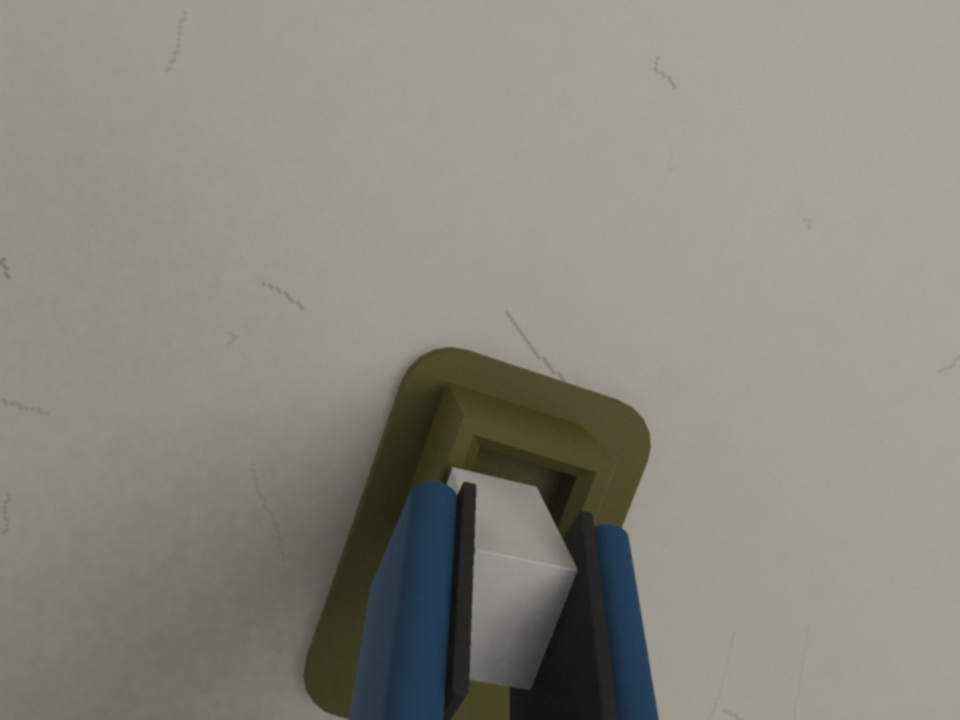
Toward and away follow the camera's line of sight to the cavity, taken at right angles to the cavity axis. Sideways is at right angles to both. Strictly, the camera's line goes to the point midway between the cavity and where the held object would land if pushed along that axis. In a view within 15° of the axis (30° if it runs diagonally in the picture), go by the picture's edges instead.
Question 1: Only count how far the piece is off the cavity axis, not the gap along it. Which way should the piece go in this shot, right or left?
It should go right.

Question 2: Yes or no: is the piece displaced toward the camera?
Yes

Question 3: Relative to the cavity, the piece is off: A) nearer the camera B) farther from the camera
A

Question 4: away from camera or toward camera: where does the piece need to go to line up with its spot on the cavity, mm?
away from camera, 2.4 mm

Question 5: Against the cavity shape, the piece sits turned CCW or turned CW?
CCW

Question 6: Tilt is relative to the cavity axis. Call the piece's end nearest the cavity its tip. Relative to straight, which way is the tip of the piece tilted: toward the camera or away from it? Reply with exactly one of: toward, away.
toward

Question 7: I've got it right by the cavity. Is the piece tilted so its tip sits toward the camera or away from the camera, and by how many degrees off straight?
Tip toward the camera, 6.3°

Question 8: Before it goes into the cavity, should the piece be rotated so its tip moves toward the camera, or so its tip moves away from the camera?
It should be rotated so its tip moves away from the camera.
